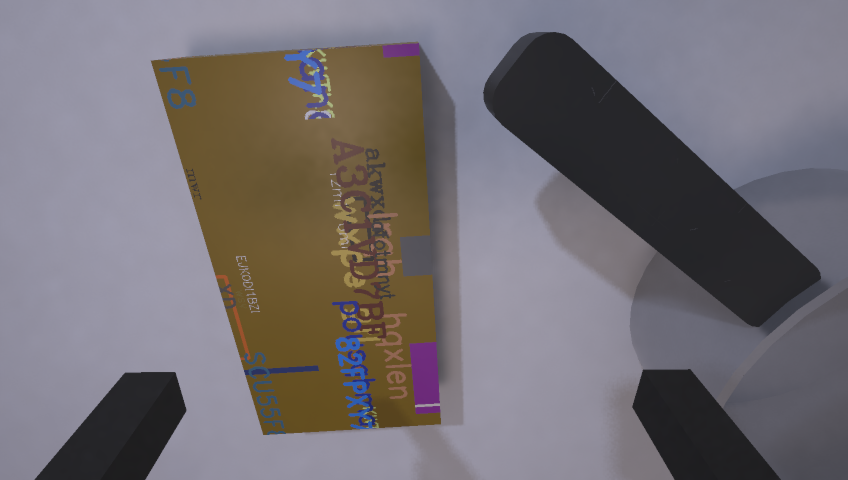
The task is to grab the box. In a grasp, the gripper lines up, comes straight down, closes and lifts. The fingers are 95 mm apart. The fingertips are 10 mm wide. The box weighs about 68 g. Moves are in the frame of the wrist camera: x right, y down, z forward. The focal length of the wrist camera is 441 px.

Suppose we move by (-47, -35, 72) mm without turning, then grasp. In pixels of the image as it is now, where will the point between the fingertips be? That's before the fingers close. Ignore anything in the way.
(292, 227)

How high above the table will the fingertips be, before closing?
10 mm

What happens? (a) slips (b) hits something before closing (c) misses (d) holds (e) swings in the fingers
b

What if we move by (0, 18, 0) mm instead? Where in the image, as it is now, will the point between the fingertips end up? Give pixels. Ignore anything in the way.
(412, 468)

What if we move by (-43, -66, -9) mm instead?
(183, 54)
